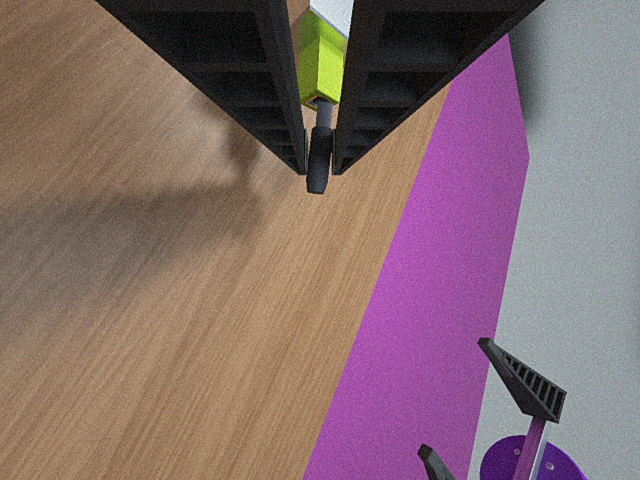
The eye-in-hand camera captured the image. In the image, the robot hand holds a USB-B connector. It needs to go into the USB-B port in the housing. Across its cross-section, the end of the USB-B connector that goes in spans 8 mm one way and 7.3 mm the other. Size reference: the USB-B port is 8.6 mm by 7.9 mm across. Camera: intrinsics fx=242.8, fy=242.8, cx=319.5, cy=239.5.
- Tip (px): (325, 105)
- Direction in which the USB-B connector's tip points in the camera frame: [0.12, -0.99, -0.03]
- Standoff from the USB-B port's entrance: 1.6 mm
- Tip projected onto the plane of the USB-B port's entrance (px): (325, 102)
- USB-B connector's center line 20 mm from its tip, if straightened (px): (323, 146)
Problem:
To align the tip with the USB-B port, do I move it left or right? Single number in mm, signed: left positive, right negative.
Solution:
+3.6
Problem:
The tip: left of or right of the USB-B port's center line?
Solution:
Right
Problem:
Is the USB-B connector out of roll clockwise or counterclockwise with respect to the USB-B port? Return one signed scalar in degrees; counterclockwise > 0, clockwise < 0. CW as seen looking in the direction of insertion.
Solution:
+41.2
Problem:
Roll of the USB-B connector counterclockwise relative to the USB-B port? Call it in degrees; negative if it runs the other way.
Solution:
+41.2
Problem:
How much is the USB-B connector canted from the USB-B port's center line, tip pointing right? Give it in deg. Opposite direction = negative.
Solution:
+3.7
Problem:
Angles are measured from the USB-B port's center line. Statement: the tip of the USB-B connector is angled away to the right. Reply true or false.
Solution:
true
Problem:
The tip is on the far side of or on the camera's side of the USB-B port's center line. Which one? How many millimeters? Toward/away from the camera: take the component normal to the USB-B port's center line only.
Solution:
0.5 mm to the camera's side
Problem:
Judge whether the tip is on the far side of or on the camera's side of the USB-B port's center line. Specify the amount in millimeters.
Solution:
0.5 mm to the camera's side
